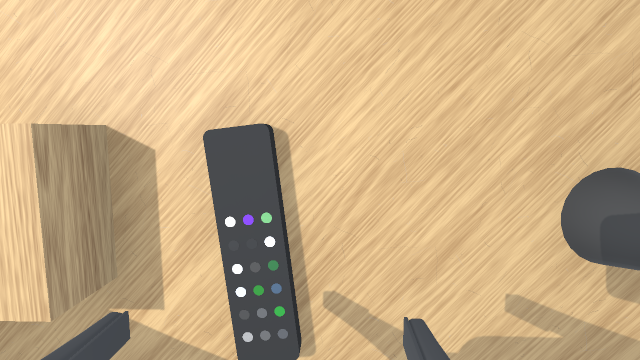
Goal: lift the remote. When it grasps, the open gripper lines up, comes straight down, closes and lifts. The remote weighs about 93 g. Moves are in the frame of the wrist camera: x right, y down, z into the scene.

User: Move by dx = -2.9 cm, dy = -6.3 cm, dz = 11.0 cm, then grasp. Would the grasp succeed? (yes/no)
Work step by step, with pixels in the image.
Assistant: Open fingertips: (167, 168) and (323, 169)
Their height above the table: 0.7 cm
Way in: clear.
The fingers overlap it by 1.0 cm from their tips.
Width at the pads: 4.3 cm
Once gripped, the pads press on it about 5° from head-on.
Weight: about 93 g
Center of mass: (255, 245), 5.2 cm horizontally from the middle of where it's gripped
The pads can hold that.
Answer: yes

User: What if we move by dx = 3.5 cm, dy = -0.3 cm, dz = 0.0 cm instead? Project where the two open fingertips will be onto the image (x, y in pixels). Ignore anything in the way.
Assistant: (222, 315) and (497, 321)

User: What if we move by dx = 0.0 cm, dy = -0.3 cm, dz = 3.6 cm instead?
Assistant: (166, 290) and (386, 295)

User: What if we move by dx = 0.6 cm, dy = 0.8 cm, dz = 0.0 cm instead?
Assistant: (144, 346) and (418, 352)
